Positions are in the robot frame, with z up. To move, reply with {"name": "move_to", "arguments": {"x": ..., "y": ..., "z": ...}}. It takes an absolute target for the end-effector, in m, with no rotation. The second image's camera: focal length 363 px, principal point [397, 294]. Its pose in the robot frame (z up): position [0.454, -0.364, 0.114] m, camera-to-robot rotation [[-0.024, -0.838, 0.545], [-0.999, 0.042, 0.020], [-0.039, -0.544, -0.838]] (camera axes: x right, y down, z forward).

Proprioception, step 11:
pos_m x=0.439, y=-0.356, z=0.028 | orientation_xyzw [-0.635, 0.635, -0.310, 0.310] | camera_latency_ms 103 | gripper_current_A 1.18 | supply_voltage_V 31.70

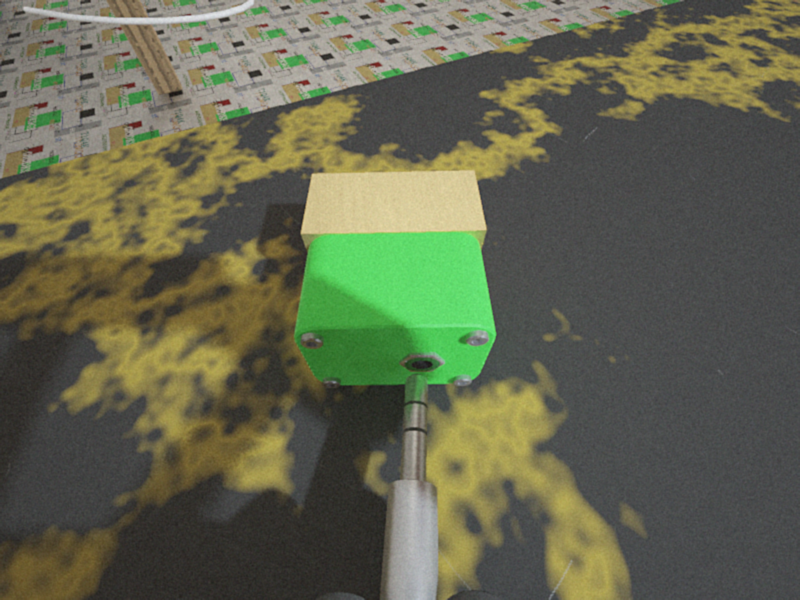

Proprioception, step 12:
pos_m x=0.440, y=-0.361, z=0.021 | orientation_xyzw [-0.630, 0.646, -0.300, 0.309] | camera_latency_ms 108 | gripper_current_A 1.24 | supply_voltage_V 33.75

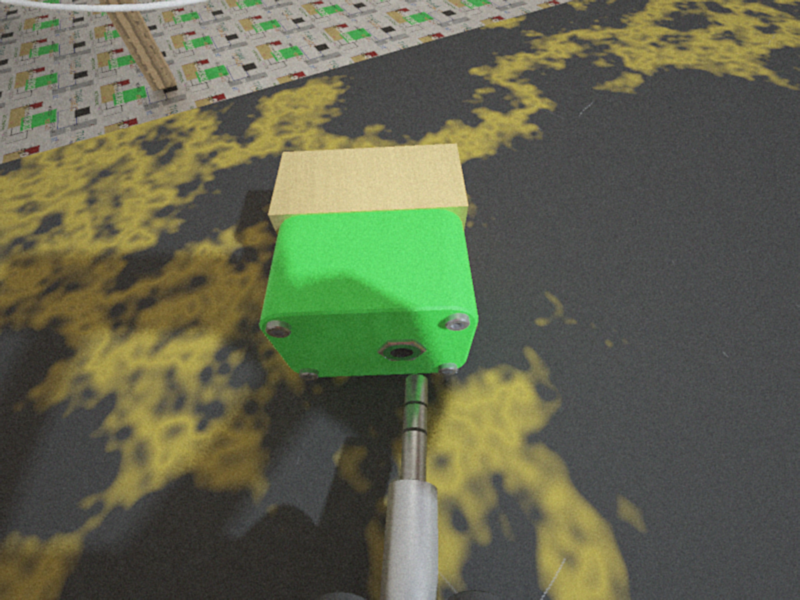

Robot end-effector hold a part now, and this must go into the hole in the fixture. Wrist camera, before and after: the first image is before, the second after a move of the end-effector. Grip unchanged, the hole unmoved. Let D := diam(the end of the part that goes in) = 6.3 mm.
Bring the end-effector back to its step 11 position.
{"name": "move_to", "arguments": {"x": 0.439, "y": -0.356, "z": 0.028}}
